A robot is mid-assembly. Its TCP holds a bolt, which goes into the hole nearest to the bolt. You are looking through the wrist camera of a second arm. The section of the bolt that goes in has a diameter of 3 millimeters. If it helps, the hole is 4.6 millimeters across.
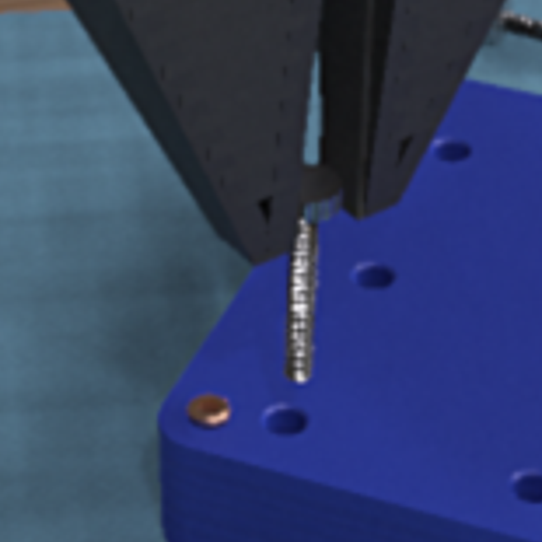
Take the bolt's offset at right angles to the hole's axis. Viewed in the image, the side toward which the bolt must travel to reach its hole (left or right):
Left
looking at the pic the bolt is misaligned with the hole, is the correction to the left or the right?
to the left
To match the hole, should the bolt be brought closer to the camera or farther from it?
Farther
